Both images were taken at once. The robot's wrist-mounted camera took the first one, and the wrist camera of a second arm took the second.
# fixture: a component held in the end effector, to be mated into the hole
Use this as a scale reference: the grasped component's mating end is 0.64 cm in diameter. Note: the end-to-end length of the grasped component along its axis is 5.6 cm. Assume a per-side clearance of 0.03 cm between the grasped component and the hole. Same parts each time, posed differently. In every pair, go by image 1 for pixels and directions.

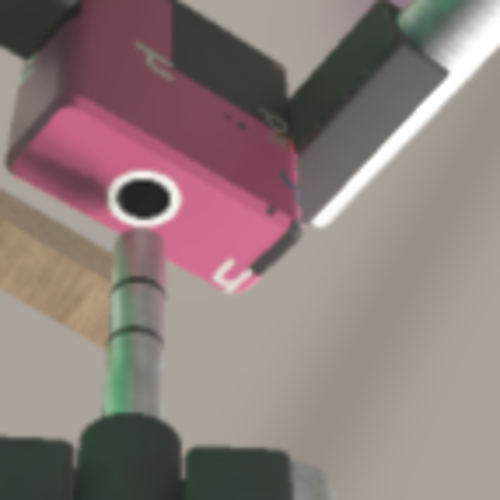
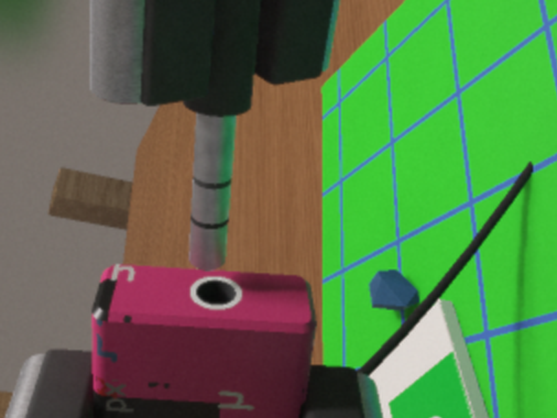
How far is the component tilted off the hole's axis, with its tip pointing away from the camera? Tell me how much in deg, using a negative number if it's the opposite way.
0
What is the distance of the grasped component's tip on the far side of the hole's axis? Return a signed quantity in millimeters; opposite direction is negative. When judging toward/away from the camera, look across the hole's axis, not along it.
3.5
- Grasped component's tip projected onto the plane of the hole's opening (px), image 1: [142, 220]

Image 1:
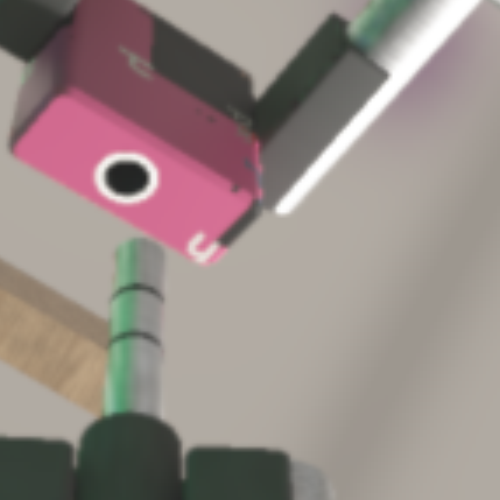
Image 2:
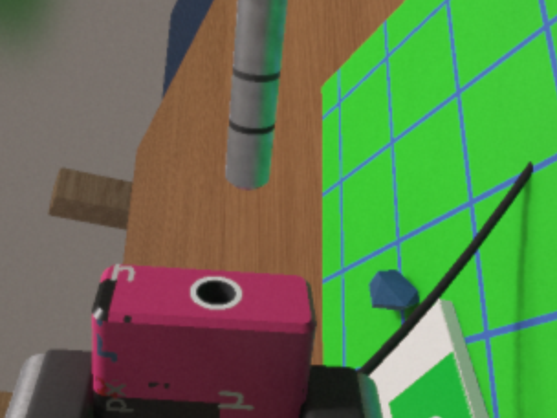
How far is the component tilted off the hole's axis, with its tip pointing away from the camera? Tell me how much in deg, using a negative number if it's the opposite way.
0
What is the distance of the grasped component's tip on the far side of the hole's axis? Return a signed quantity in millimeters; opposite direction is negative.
-9.4
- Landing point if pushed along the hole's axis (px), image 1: [146, 125]

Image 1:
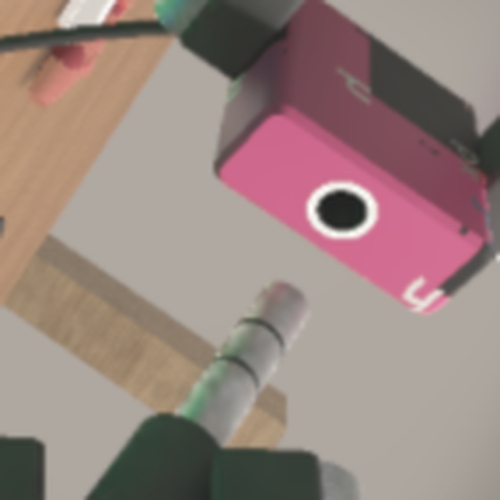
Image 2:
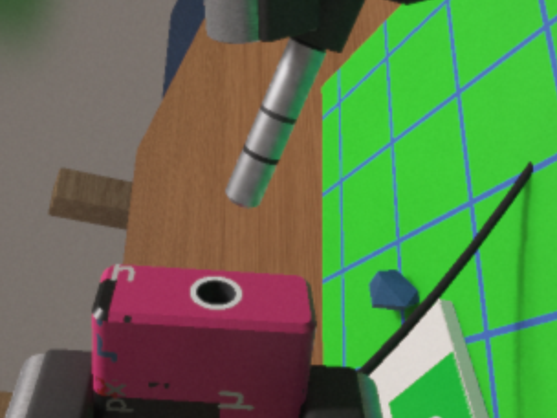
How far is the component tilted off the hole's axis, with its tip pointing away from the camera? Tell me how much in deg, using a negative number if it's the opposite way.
5
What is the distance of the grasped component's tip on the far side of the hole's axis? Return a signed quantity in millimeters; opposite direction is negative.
3.1
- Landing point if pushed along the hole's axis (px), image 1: [294, 225]
